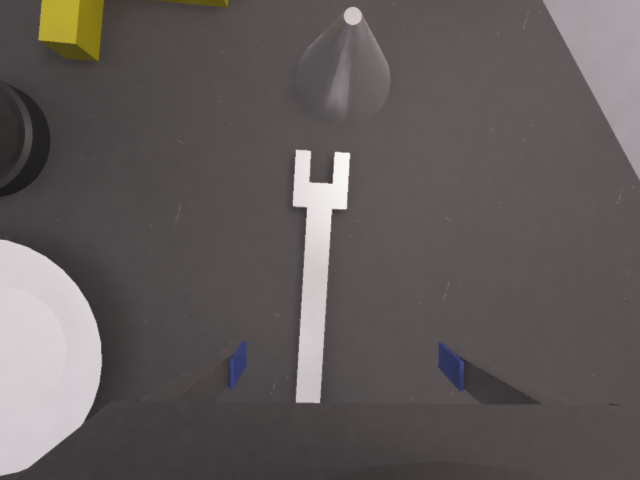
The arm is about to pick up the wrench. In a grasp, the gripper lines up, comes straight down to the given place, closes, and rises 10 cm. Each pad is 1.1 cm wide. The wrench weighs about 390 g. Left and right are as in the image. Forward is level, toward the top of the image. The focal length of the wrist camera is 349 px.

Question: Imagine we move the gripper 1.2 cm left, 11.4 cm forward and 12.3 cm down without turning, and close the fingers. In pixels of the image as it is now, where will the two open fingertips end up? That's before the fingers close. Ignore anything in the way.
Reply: (263, 152) and (368, 153)

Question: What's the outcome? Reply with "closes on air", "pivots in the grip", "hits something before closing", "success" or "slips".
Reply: pivots in the grip
